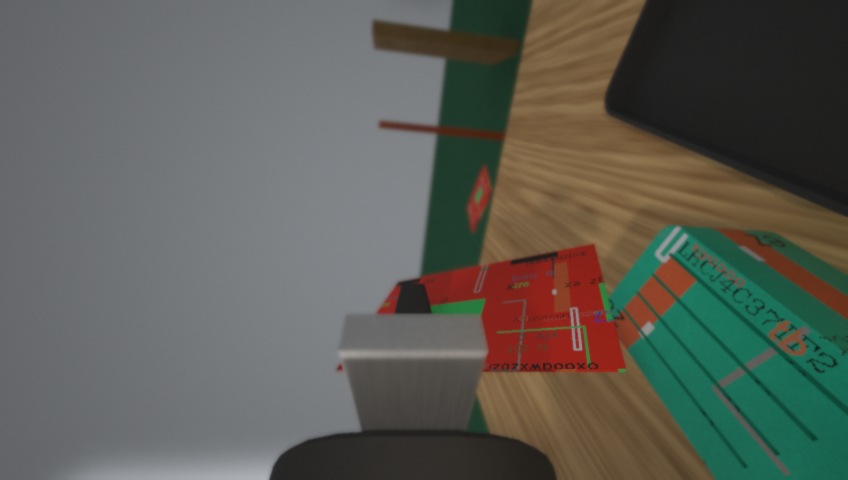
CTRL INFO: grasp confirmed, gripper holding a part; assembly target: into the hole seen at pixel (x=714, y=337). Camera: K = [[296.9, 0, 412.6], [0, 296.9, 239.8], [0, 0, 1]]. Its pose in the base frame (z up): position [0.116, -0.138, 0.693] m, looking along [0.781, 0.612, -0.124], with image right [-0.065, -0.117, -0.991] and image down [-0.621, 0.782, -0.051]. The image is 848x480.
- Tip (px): (606, 291)
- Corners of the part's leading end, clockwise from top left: (594, 245), (595, 247), (625, 366), (624, 363)
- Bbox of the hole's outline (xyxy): [652, 274, 813, 437]
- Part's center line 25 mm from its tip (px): (516, 301)
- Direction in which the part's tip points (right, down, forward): [0.83, -0.23, -0.51]
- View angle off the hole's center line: 38°
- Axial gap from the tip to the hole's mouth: 39 mm
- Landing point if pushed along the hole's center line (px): (726, 295)
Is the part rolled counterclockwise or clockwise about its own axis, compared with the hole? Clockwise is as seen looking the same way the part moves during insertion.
Counterclockwise
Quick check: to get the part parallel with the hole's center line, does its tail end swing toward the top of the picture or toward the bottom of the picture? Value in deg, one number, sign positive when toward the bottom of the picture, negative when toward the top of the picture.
-7
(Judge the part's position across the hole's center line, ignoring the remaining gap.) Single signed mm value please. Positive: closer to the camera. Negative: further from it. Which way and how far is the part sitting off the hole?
5
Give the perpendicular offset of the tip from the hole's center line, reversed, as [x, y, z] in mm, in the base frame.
[-6.2, 12.0, 0.0]
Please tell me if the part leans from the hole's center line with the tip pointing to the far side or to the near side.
Near side
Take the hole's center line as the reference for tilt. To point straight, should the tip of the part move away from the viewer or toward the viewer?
away
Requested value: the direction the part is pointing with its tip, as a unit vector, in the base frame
[-0.31, -0.59, -0.75]
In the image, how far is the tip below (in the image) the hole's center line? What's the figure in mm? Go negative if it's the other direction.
-12
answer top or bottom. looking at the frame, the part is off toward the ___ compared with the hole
top
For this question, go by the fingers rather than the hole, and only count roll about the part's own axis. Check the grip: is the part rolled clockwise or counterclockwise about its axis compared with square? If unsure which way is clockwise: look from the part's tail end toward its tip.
Counterclockwise
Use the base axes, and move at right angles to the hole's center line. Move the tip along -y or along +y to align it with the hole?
+y
